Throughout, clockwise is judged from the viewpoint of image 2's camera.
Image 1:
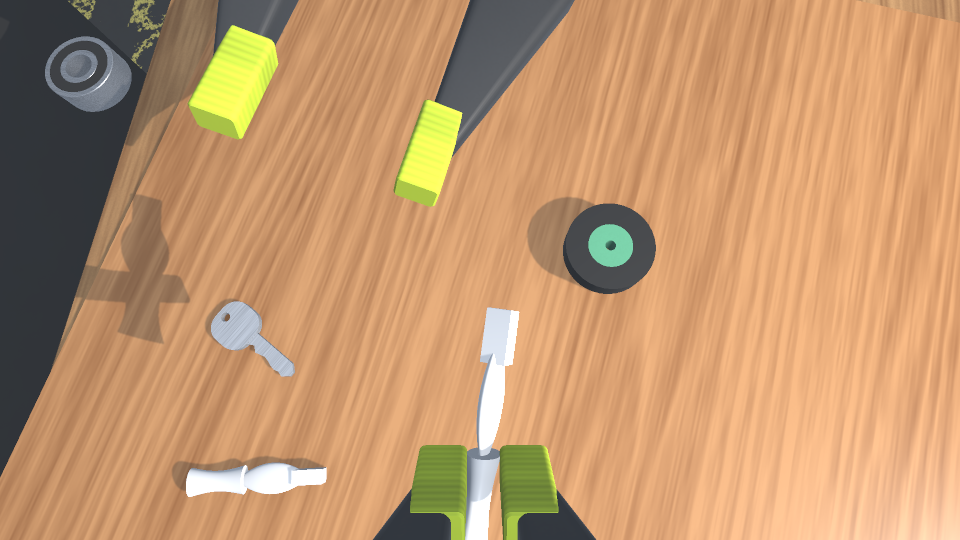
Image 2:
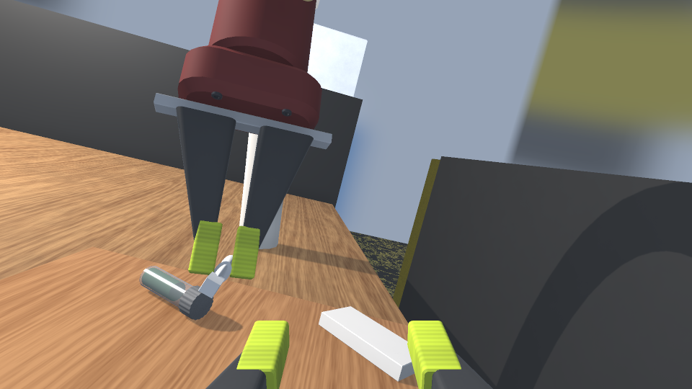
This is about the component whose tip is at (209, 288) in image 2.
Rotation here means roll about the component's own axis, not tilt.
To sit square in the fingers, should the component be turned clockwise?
no
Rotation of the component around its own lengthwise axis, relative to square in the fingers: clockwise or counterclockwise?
clockwise
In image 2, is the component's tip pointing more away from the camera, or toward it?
toward
